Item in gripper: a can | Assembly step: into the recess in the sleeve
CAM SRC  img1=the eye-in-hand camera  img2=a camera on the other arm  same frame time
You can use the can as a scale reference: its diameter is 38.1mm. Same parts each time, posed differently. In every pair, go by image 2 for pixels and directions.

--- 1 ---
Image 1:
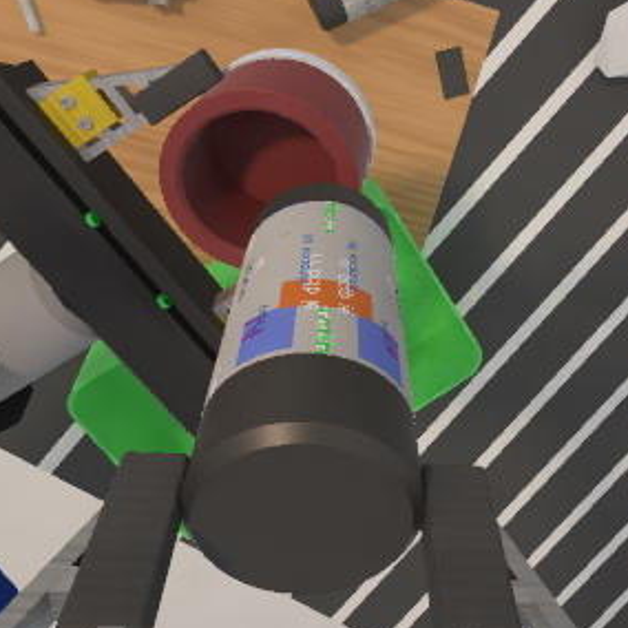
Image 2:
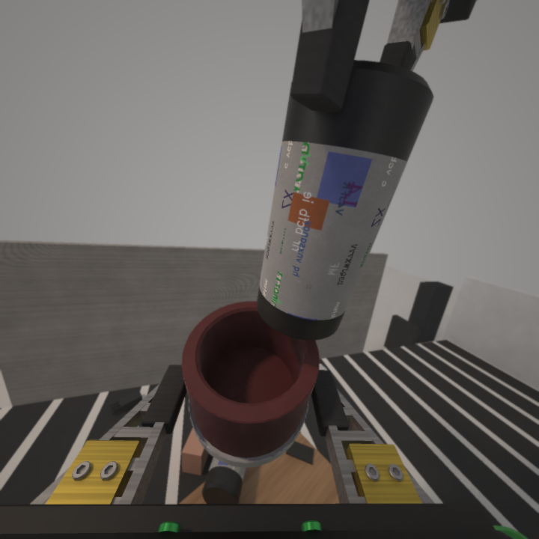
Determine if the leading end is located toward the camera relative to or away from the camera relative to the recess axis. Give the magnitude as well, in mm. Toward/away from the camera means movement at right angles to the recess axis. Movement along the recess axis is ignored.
away, 14.0 mm
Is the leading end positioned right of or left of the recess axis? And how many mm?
right, 17.4 mm
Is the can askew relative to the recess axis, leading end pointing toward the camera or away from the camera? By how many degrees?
toward, 6 degrees
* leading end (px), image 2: (297, 311)
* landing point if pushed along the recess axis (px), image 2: (293, 327)

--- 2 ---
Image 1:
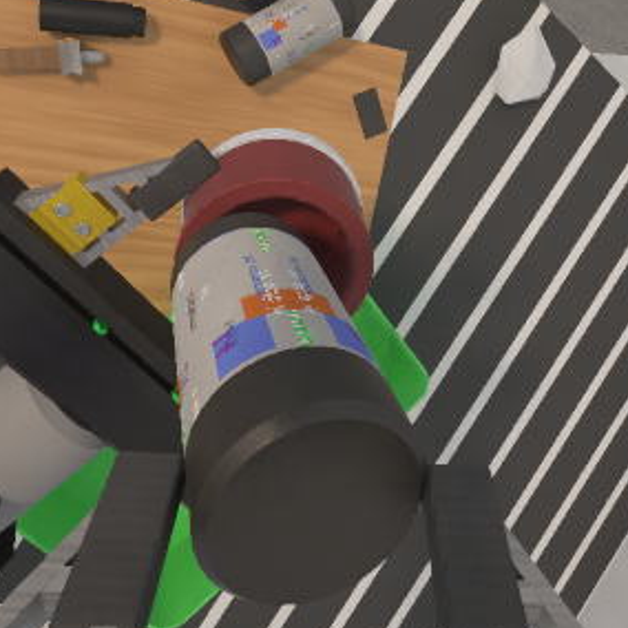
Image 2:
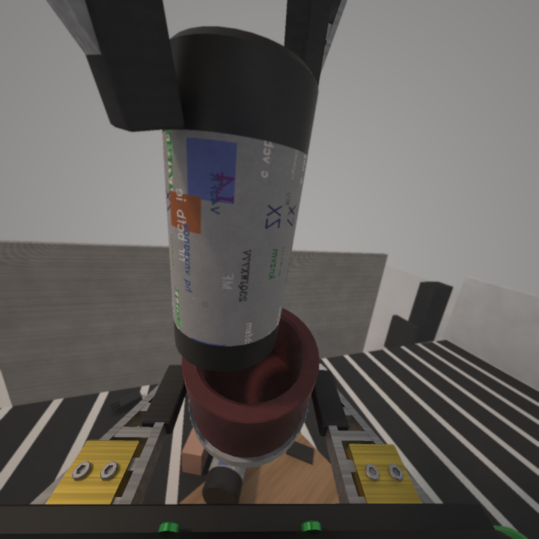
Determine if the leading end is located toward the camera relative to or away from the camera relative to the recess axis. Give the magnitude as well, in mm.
toward, 2.8 mm
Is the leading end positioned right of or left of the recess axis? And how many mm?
left, 10.3 mm
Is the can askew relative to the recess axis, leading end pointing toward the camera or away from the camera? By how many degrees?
toward, 11 degrees
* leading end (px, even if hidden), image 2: (228, 335)
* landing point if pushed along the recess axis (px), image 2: (228, 352)

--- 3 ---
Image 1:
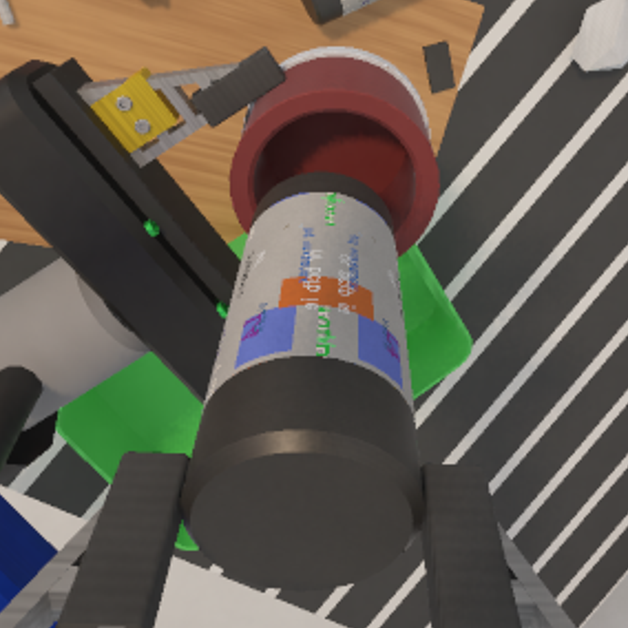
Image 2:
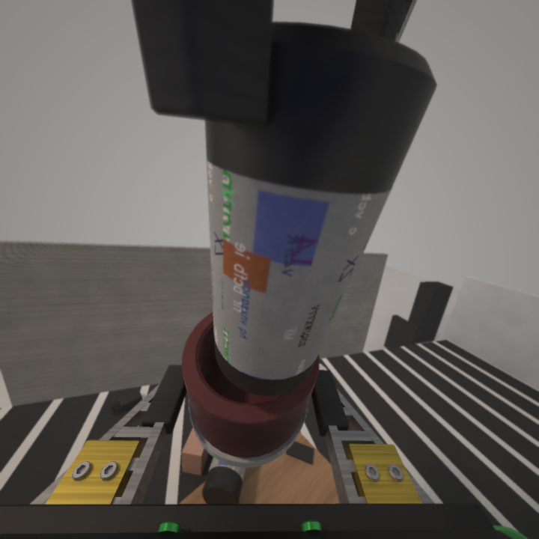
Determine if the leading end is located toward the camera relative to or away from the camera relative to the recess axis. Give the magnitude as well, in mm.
toward, 6.4 mm
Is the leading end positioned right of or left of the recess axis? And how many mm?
right, 5.0 mm
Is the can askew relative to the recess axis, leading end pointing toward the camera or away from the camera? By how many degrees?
away, 2 degrees
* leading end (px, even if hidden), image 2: (265, 346)
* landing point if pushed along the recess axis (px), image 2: (263, 359)

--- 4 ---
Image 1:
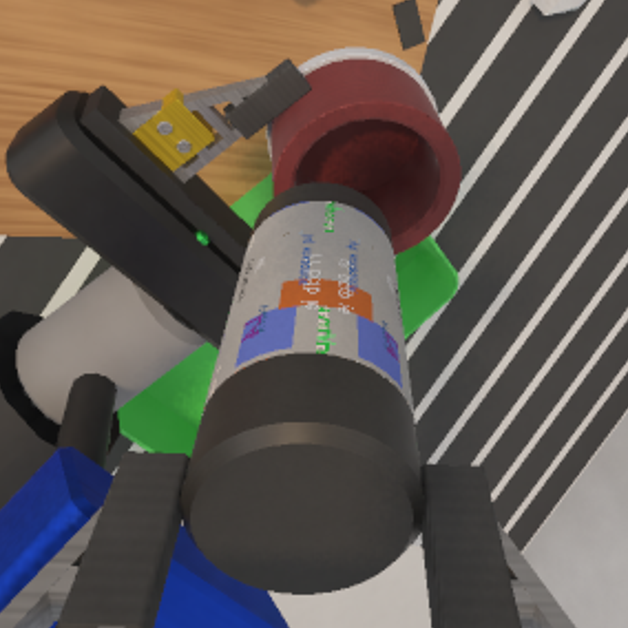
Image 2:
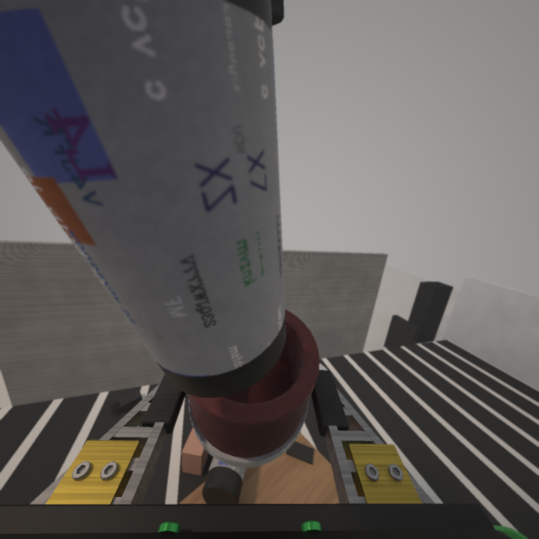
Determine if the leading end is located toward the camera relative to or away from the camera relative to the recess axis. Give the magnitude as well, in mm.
toward, 13.4 mm
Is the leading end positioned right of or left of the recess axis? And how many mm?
left, 9.6 mm
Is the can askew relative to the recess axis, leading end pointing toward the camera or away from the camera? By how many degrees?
away, 1 degree
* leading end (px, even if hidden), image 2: (226, 336)
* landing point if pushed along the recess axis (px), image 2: (228, 376)

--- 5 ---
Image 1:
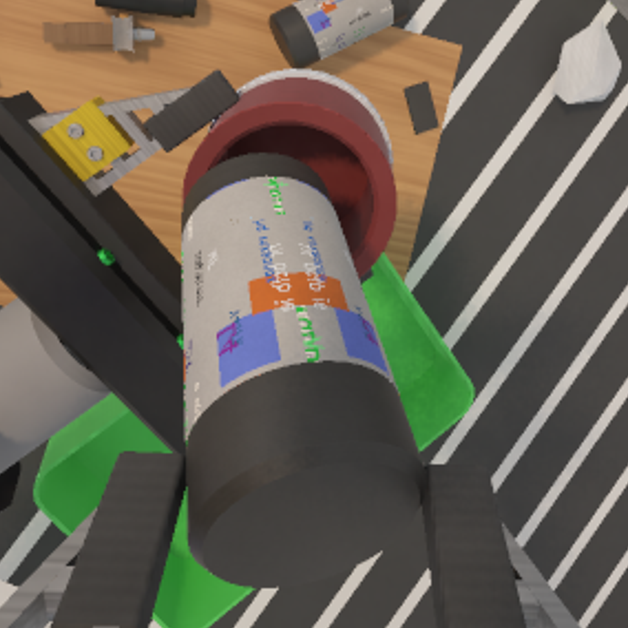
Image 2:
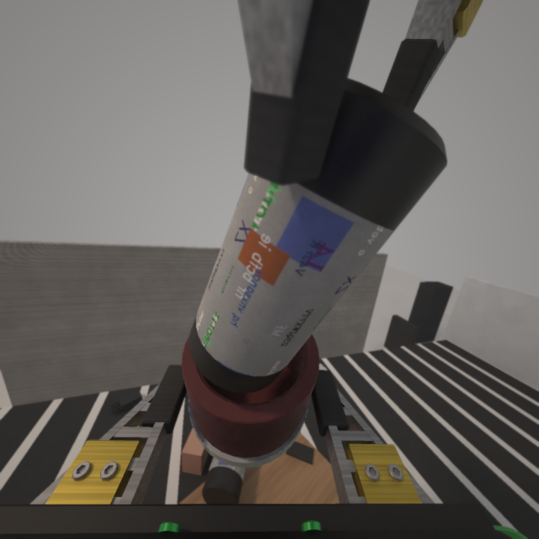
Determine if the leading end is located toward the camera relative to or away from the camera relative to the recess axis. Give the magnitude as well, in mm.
toward, 5.1 mm
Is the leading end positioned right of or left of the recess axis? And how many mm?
left, 6.4 mm
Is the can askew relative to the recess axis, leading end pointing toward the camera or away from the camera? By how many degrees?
toward, 1 degree
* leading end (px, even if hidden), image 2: (237, 345)
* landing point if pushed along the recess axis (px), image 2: (237, 356)

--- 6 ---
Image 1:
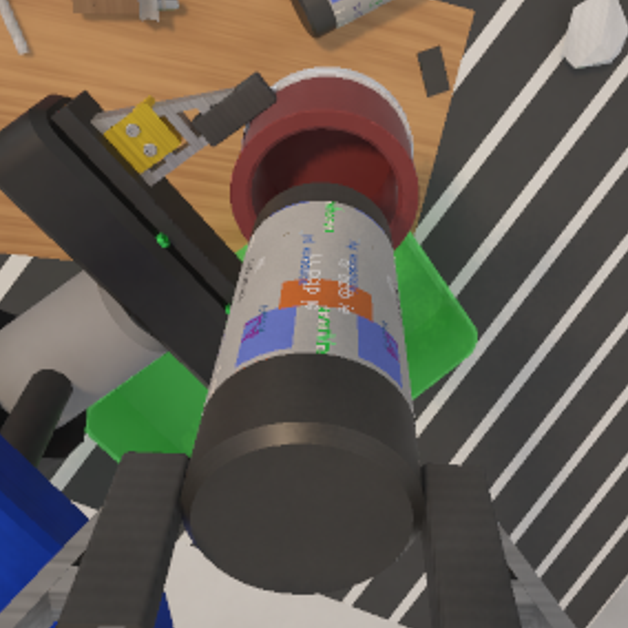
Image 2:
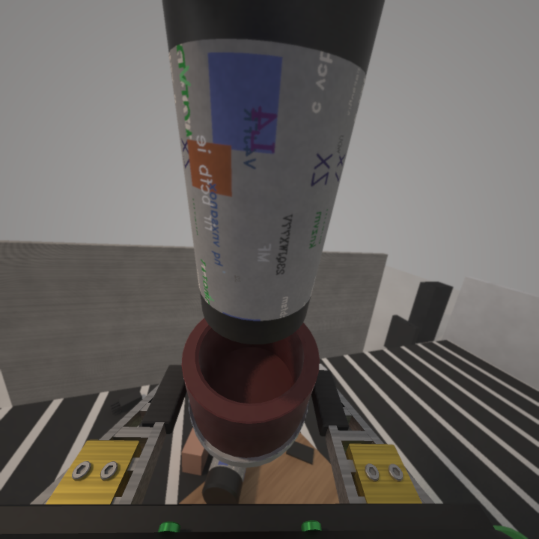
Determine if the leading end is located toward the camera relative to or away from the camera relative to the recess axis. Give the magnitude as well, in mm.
0.0 mm
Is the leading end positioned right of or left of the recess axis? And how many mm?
0.0 mm
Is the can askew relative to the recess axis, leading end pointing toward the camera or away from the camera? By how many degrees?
0 degrees
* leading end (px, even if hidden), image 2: (255, 304)
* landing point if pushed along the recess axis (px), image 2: (252, 345)
